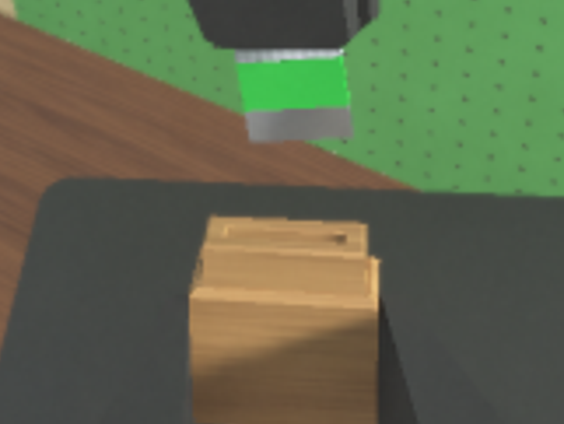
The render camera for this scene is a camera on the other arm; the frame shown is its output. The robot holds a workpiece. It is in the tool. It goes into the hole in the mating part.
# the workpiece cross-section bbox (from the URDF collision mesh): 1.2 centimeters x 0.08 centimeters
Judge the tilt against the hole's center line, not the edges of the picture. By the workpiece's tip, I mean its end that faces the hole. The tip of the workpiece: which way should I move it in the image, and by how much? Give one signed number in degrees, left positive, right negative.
8°
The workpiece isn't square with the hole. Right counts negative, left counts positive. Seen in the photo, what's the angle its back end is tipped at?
8°
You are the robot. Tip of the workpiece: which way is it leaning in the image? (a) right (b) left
a
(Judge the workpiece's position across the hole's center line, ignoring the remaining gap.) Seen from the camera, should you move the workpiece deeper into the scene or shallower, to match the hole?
Shallower
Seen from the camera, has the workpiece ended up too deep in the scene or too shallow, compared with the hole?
Too deep
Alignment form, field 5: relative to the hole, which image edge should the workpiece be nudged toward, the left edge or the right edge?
Left edge
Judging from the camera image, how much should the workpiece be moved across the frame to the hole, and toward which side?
2 mm toward the left
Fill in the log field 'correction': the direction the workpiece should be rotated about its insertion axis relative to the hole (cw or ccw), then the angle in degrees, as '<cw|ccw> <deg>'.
ccw 5
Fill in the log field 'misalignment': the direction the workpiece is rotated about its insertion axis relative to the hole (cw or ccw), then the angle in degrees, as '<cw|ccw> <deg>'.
cw 5
